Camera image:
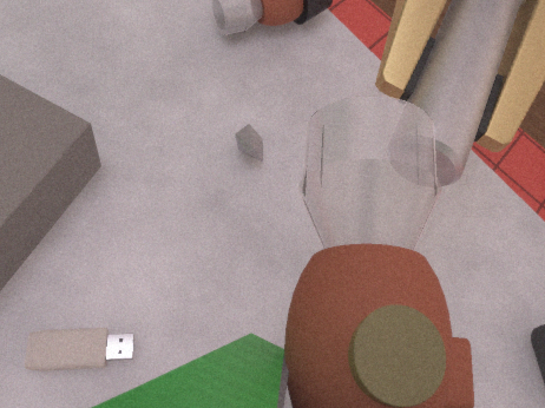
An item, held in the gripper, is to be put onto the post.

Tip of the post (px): (422, 166)
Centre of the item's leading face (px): (369, 132)
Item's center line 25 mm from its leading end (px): (368, 249)
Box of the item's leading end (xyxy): [306, 94, 434, 162]
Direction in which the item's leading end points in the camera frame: [0.04, -0.93, 0.38]
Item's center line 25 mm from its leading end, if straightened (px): (322, 233)
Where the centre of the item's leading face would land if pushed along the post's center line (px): (377, 115)
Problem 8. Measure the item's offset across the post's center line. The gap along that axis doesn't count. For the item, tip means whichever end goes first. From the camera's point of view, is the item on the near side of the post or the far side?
The near side.
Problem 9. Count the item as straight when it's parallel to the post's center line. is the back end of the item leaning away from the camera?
yes
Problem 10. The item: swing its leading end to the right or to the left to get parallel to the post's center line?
Right
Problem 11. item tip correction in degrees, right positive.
20.7
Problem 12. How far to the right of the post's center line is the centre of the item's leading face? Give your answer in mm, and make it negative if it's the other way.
-13.1
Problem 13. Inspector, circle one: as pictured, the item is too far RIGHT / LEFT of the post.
Left
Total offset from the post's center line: 16.8 mm
